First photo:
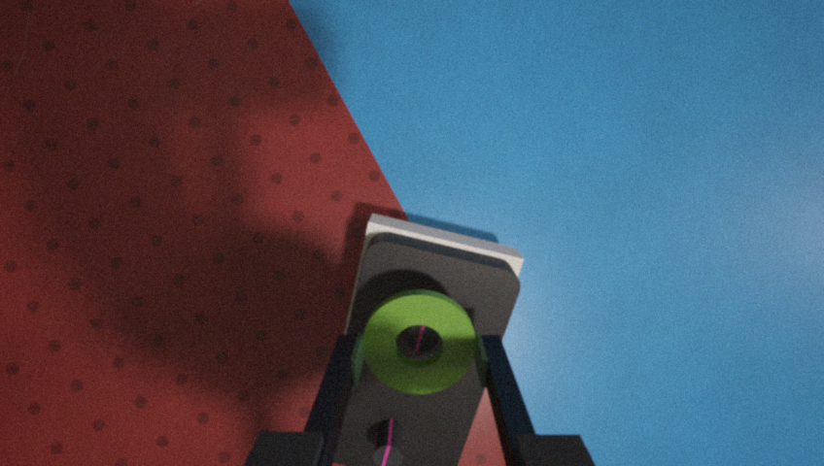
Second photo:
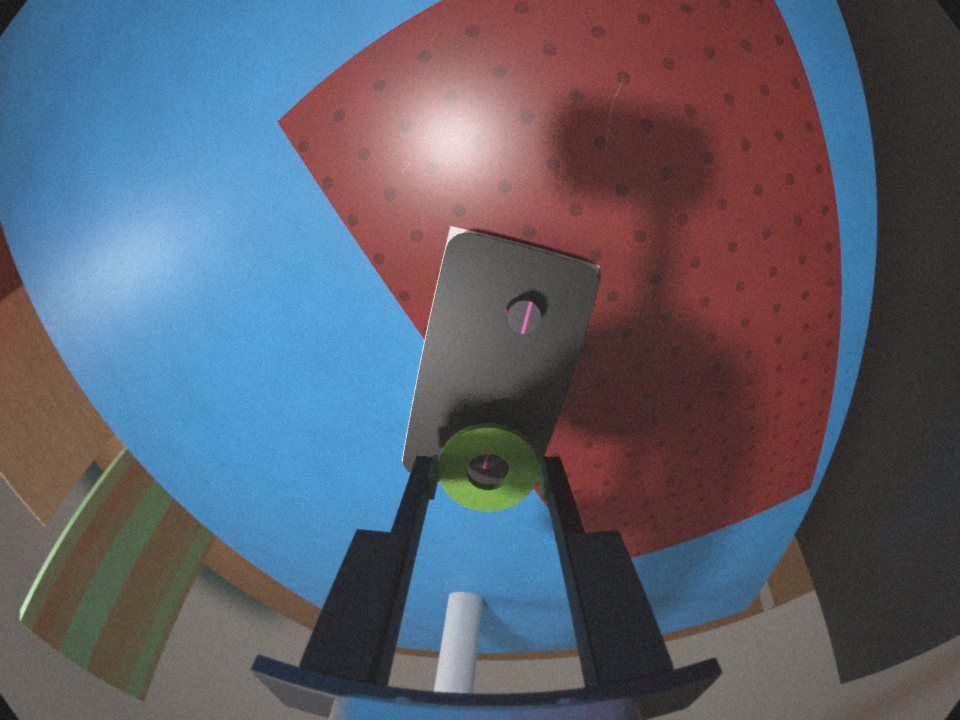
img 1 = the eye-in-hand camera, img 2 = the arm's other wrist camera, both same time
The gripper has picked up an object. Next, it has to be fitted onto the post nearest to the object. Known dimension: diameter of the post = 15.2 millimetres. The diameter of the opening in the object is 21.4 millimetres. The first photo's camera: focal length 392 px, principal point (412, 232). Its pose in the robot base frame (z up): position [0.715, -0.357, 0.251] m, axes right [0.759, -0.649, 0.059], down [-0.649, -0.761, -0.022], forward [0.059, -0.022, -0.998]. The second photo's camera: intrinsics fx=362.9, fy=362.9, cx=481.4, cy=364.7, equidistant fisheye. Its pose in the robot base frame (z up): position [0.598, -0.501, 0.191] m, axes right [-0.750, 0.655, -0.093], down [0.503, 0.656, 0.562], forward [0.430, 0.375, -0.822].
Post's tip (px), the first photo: (422, 337)
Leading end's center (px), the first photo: (419, 339)
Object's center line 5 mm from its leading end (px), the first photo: (419, 345)
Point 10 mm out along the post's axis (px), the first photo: (422, 350)
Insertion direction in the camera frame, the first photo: [0.02, -0.29, 0.96]
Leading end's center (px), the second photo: (488, 466)
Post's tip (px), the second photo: (485, 456)
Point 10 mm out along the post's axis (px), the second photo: (484, 466)
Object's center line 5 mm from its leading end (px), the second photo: (488, 472)
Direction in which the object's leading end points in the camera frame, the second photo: [0.02, -0.28, 0.96]
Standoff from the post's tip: 0.0060 m
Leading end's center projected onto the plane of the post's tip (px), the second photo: (488, 460)
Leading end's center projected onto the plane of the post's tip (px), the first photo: (419, 332)
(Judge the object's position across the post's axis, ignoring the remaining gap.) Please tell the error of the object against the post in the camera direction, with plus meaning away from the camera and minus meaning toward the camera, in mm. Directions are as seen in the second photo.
+2.8 mm
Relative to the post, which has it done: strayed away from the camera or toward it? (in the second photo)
away
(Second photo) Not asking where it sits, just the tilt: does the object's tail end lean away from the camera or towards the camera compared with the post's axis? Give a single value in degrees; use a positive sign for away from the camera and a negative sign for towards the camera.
0
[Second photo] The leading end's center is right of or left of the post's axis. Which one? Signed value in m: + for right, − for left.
0.0016
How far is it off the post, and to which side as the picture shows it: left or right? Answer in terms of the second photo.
1.6 mm to the right
